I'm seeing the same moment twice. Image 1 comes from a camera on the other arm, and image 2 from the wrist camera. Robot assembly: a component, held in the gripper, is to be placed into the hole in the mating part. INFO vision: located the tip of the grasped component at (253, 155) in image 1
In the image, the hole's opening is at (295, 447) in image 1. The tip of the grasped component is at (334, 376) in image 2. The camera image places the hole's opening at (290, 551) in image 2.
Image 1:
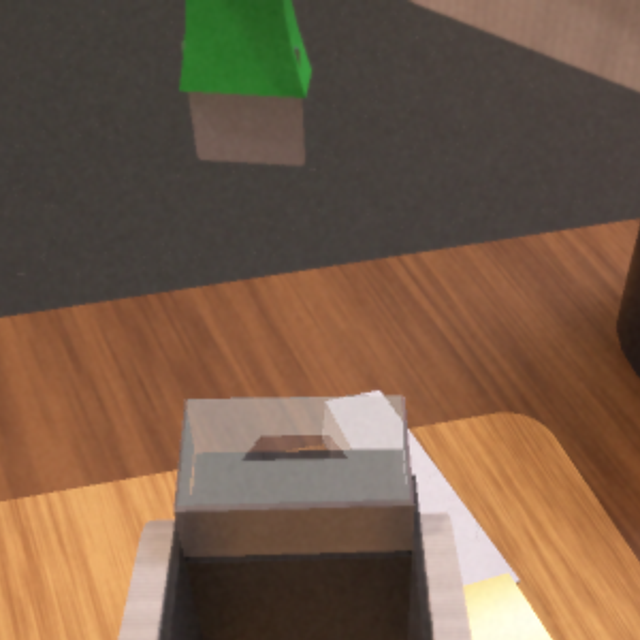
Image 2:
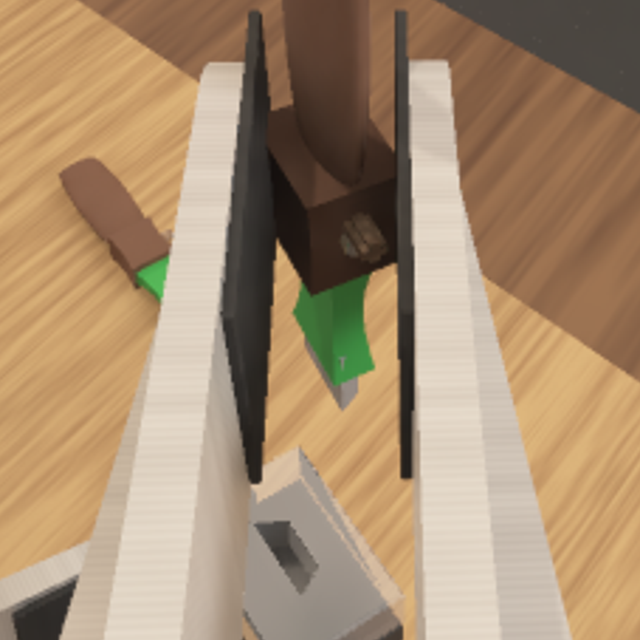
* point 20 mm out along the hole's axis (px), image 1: (279, 267)
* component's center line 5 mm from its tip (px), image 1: (247, 92)
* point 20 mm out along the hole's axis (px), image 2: (283, 454)
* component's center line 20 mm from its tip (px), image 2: (330, 245)
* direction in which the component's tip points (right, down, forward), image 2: [-0.07, 0.68, 0.73]
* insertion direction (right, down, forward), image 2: [-0.07, 0.69, 0.72]
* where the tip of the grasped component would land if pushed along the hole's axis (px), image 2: (336, 506)
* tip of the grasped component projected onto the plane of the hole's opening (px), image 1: (277, 399)
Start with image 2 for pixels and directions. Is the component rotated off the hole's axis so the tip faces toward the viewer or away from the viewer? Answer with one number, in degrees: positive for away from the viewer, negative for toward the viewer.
0
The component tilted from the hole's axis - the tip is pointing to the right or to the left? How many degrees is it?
0°
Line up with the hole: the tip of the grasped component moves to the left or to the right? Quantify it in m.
0.0053 m left
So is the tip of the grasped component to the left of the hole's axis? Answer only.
no
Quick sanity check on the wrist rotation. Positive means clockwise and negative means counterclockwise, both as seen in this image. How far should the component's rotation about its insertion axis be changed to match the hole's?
-6°
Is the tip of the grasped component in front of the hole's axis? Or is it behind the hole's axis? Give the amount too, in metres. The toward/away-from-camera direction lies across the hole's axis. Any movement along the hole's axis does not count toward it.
0.0050 m behind
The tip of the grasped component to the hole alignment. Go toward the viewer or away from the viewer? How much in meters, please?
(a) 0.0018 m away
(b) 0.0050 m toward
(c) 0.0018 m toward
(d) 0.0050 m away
b
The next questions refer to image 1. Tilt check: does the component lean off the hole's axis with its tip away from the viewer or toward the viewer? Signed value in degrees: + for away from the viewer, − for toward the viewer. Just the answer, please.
0
